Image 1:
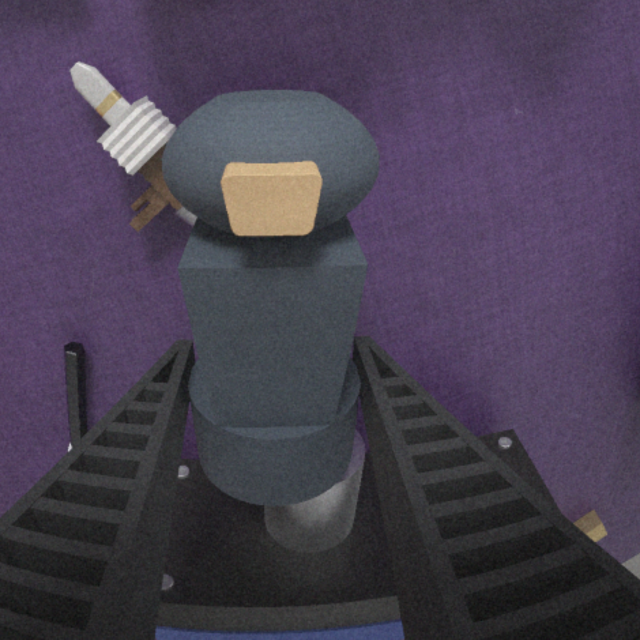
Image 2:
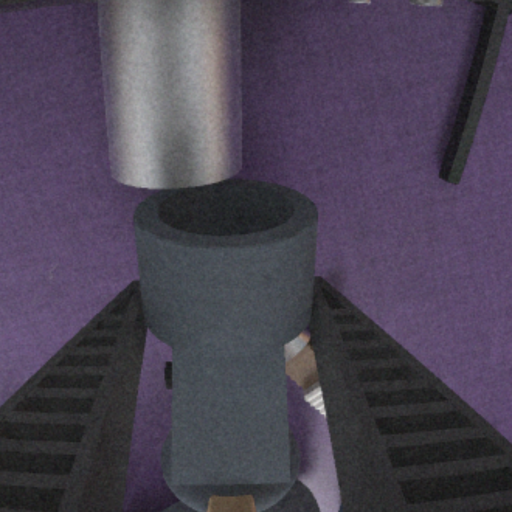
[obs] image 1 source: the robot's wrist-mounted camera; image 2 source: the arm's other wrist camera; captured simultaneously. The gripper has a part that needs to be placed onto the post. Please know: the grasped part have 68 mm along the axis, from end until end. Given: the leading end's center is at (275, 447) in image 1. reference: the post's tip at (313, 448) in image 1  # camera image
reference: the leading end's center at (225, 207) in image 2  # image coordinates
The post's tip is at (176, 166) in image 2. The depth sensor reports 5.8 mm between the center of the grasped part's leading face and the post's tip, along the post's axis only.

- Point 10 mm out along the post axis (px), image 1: (315, 417)
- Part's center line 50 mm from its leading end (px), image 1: (271, 215)
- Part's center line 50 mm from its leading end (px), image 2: (229, 430)
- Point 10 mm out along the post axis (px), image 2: (179, 222)
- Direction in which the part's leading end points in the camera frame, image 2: [-0.02, -0.88, -0.48]
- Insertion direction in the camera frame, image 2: [-0.02, -0.88, -0.47]
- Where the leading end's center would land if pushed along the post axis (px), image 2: (224, 173)
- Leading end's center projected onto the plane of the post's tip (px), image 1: (275, 464)

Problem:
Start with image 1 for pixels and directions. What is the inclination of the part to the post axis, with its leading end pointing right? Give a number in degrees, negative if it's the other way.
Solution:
0

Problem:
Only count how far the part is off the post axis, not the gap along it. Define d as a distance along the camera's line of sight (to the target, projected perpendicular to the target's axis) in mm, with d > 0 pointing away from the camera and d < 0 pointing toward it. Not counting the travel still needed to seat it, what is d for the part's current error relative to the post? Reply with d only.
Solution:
-4.8

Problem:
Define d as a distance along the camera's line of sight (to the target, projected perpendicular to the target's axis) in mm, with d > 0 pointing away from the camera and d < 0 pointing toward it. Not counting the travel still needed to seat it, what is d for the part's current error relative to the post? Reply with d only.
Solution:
-4.8

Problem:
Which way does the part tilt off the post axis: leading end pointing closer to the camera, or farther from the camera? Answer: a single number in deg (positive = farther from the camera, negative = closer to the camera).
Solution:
0
